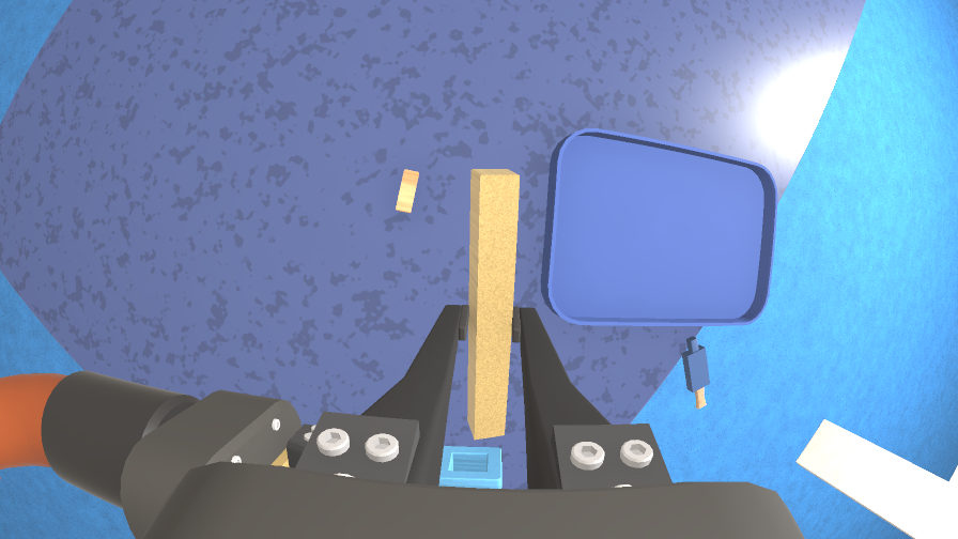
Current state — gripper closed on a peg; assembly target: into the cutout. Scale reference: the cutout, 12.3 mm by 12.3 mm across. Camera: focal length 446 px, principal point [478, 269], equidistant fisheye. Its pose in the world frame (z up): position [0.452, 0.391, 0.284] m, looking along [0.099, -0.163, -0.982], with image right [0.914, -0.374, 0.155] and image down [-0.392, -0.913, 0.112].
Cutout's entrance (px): [468, 461]
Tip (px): [485, 428]
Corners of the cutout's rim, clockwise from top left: [452, 452], [486, 453], [486, 471], [449, 470]
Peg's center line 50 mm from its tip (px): [490, 302]
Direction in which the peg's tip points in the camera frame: [-0.02, 0.93, 0.37]
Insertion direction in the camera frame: [-0.01, 0.99, 0.11]
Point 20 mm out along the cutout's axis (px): [468, 410]
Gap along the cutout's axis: 10.0 mm
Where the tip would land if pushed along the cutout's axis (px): [485, 452]
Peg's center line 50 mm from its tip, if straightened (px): [487, 289]
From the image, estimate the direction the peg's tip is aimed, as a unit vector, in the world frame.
[-0.35, -0.90, -0.26]
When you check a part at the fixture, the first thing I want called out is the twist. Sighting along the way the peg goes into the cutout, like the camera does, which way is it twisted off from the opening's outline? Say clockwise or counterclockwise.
counterclockwise
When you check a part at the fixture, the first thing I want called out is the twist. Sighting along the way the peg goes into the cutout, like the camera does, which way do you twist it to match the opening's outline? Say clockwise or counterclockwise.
clockwise
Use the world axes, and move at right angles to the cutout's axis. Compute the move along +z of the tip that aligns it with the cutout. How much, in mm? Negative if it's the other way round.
5.7
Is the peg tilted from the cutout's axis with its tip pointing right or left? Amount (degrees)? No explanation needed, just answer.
Left, 1°
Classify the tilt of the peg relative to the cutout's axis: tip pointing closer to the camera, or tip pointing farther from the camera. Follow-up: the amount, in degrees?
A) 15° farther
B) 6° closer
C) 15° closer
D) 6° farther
A
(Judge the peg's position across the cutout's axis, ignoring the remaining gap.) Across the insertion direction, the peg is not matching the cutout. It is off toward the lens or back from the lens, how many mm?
Back from the lens, 6.7 mm.
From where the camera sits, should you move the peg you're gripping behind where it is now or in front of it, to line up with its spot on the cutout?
In front
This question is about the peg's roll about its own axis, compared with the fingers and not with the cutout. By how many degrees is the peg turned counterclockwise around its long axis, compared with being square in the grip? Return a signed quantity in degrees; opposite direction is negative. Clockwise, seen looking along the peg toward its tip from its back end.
16
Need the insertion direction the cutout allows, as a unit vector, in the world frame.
[-0.39, -0.92, 0.01]
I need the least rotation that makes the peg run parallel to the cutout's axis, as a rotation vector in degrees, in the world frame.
[-14, 6, -2]
